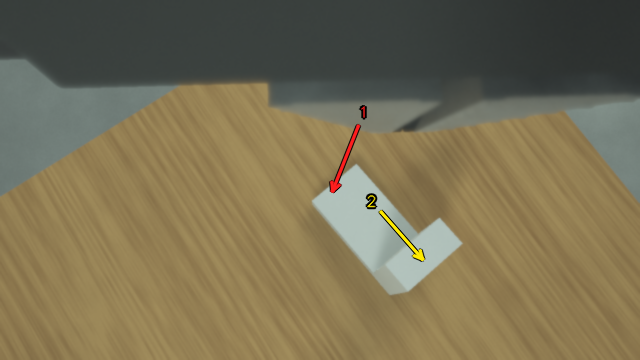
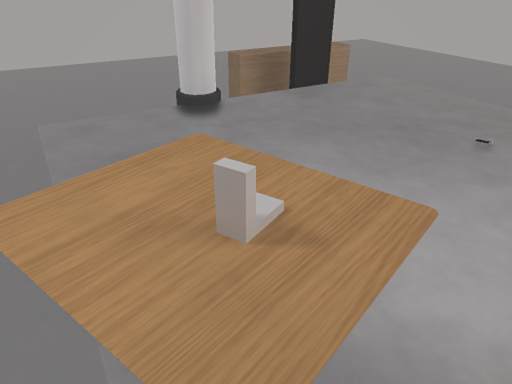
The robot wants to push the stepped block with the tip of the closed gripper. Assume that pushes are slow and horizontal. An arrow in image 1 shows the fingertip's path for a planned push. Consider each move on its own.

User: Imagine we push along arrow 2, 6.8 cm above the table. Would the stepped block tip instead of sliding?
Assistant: Yes.

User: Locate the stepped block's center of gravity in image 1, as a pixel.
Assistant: (393, 244)

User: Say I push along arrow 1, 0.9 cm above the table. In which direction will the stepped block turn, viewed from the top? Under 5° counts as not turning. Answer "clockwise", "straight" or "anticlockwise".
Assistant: anticlockwise
